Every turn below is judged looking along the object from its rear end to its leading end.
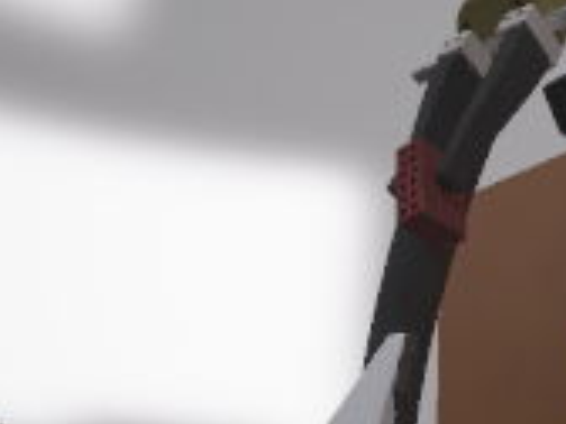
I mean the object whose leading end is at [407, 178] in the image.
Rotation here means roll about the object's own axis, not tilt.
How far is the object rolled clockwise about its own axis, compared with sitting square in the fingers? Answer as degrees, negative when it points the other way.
13
